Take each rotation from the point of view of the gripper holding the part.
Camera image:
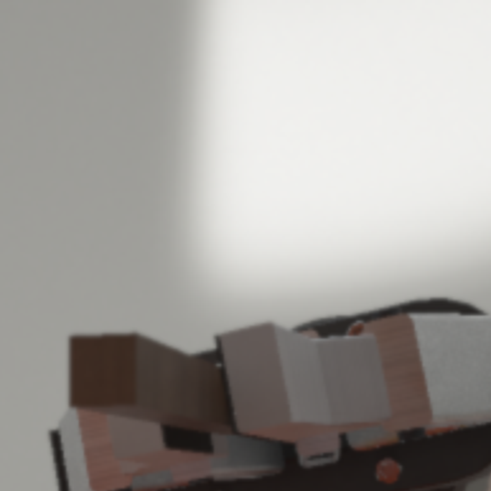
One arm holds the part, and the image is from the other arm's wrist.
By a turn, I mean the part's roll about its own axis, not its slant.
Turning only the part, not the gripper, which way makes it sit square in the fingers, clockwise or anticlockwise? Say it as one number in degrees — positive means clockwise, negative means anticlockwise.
11
